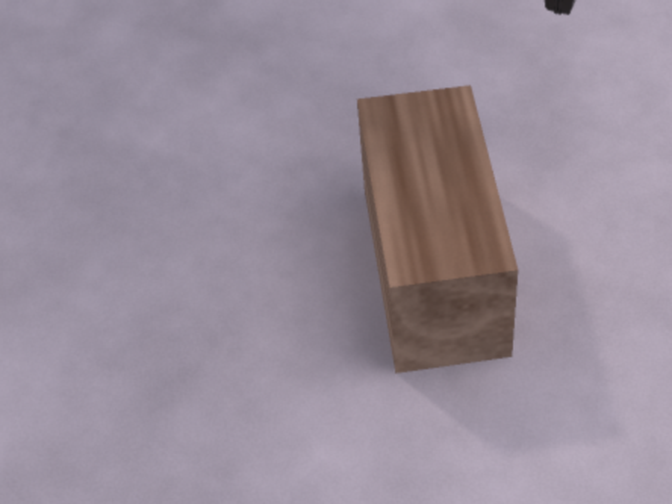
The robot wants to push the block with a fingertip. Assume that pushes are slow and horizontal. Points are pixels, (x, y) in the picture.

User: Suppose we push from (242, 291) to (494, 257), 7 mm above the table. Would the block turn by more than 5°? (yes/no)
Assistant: yes
